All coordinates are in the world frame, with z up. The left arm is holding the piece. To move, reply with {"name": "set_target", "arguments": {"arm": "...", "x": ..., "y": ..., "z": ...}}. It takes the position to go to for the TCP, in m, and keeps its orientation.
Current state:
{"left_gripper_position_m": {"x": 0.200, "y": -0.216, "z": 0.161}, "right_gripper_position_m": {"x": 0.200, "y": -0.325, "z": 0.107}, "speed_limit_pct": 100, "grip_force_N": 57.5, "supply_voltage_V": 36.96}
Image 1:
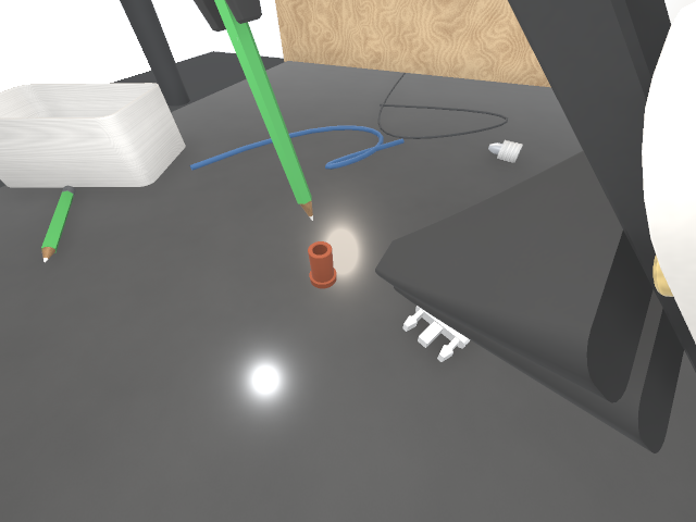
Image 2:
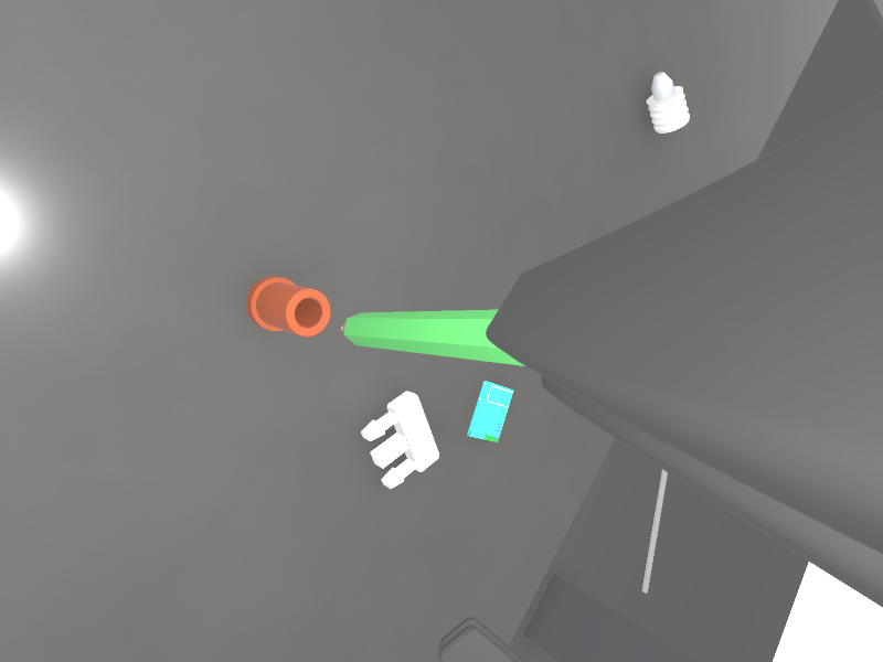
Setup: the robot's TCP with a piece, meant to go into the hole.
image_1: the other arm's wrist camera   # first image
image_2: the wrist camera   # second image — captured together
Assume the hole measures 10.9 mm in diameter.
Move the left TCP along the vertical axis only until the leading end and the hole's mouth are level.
{"name": "set_target", "arguments": {"arm": "left", "x": 0.200, "y": -0.216, "z": 0.132}}
